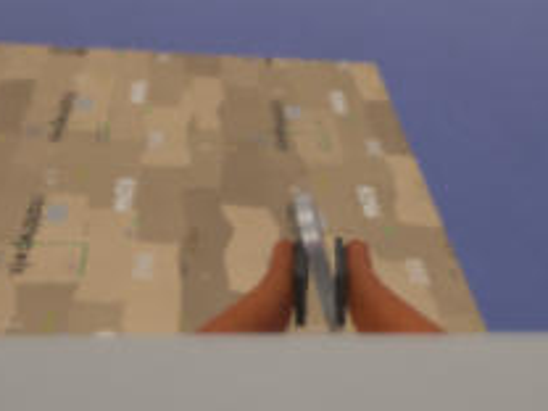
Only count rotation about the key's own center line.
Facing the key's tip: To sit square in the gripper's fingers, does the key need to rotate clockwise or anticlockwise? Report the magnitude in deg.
15° anticlockwise
